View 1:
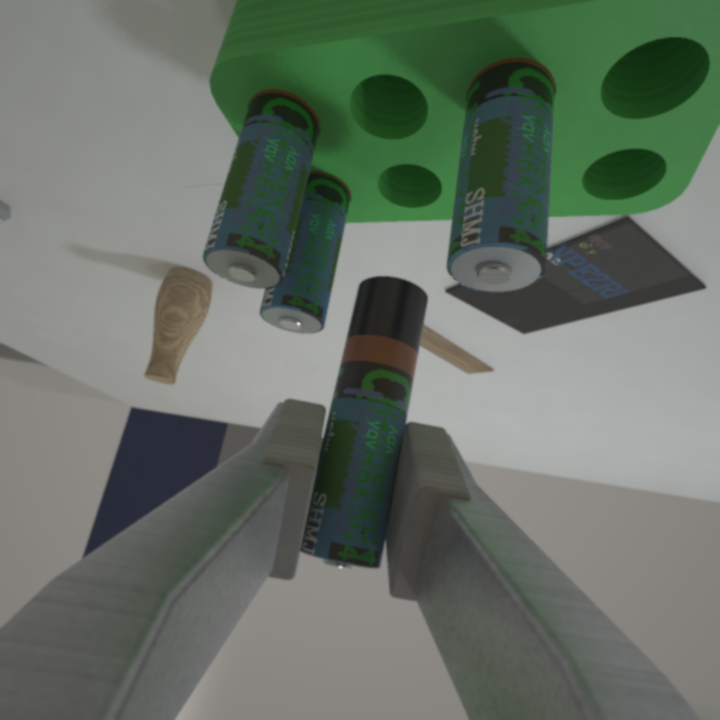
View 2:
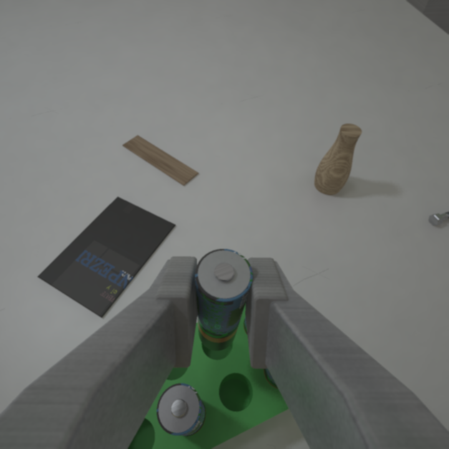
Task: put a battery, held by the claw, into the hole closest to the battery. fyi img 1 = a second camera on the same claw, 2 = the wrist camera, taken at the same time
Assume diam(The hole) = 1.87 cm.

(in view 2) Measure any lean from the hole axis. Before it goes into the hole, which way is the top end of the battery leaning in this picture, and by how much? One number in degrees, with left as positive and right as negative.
-2°
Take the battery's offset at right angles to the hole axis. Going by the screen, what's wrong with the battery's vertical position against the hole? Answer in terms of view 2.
It's low
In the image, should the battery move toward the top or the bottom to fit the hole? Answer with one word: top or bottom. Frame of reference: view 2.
top
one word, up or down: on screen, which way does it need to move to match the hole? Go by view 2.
up
